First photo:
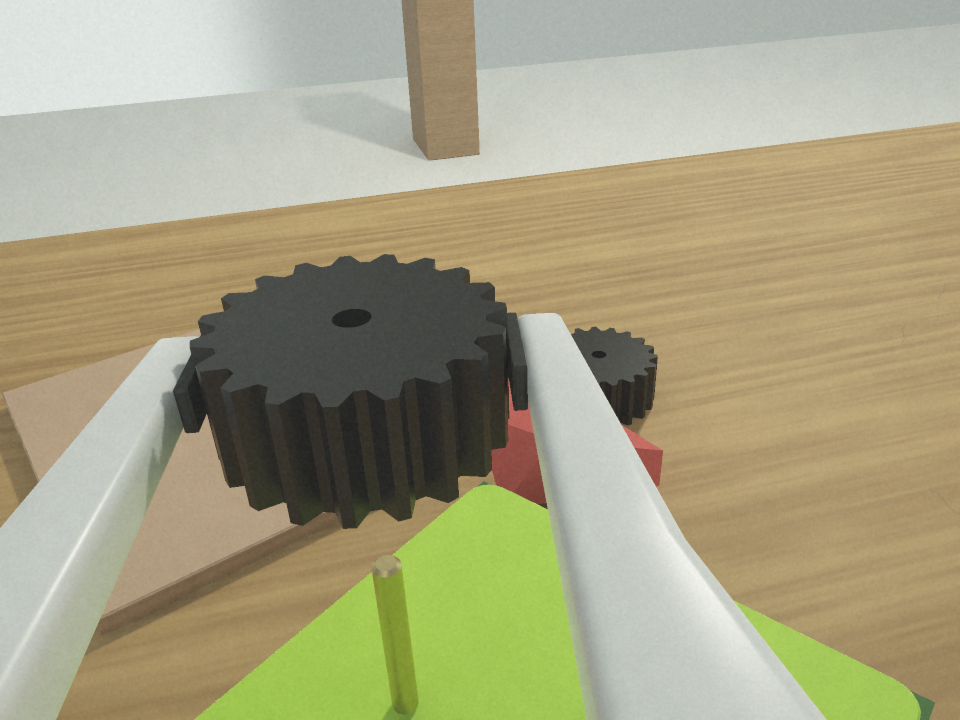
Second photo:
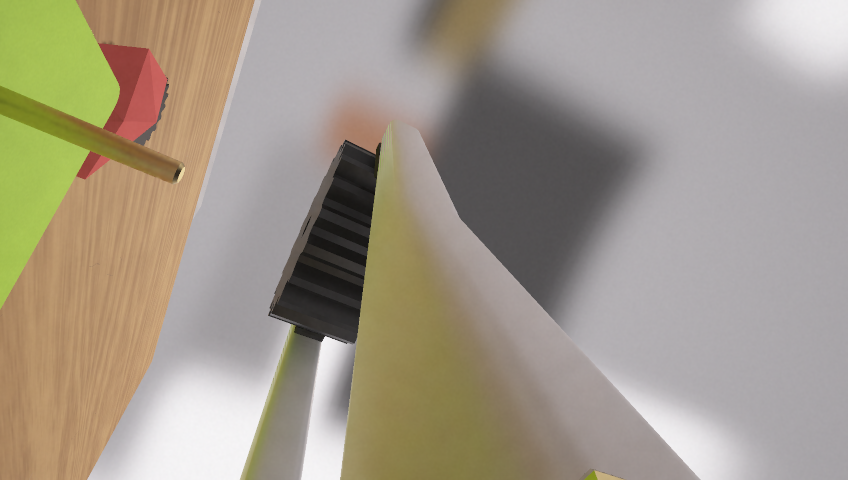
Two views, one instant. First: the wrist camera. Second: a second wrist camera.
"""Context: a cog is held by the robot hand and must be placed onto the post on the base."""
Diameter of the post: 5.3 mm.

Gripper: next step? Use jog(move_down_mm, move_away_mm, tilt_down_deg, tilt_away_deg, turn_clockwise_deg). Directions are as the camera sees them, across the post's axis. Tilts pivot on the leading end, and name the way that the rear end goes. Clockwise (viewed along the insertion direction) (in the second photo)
jog(0.1, 0.1, 0, 0, 0)
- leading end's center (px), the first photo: (366, 428)
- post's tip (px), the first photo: (386, 563)
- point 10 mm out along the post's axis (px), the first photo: (380, 519)
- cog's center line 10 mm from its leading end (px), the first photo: (359, 373)
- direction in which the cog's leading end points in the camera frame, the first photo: [0.04, 0.85, 0.52]
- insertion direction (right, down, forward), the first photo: [0.04, 0.86, 0.52]
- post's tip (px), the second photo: (181, 174)
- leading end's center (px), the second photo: (306, 226)
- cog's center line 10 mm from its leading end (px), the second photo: (345, 242)
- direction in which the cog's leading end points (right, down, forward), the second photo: [-0.88, -0.39, -0.28]
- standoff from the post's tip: 29 mm
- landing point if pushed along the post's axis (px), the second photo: (181, 174)
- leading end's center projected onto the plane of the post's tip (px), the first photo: (385, 563)
